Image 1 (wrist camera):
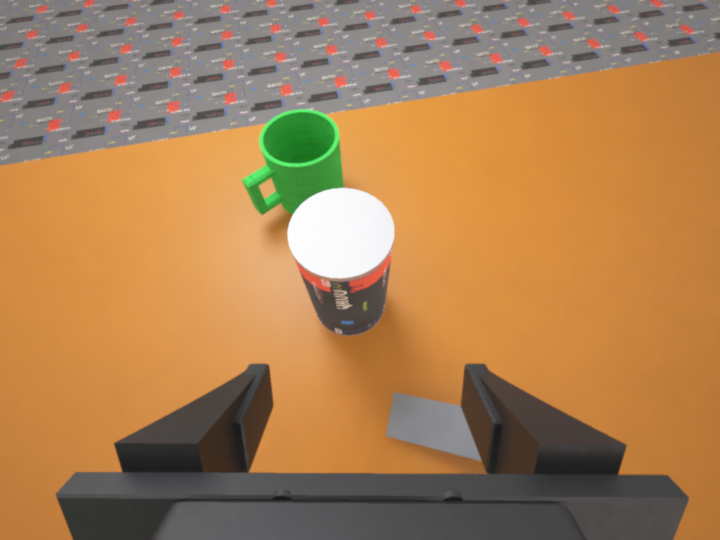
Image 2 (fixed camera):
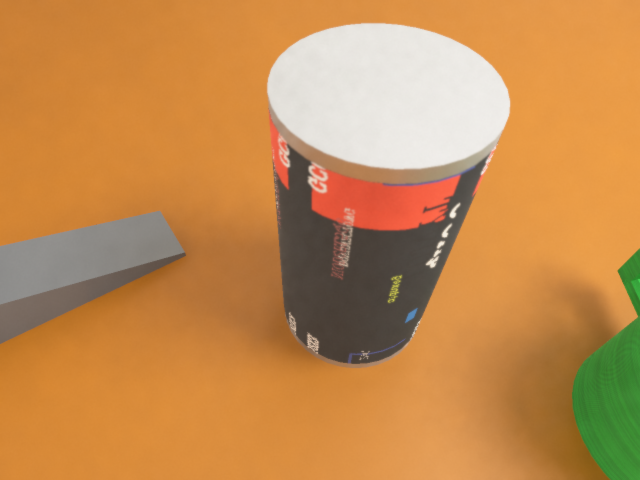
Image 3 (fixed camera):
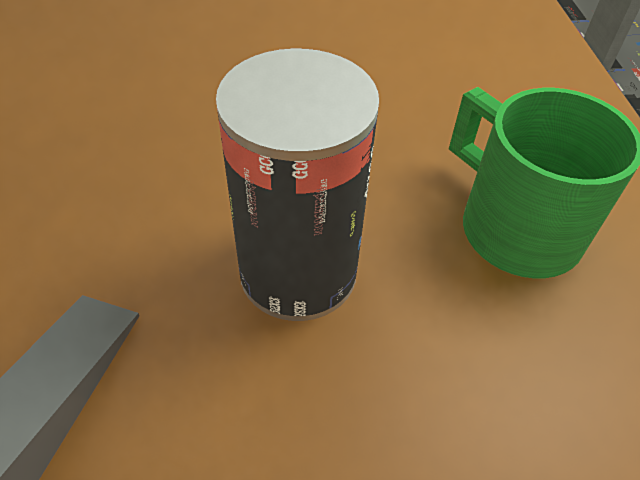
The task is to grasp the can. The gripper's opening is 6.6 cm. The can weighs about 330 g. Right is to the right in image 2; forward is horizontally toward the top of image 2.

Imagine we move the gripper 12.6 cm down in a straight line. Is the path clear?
Yes.
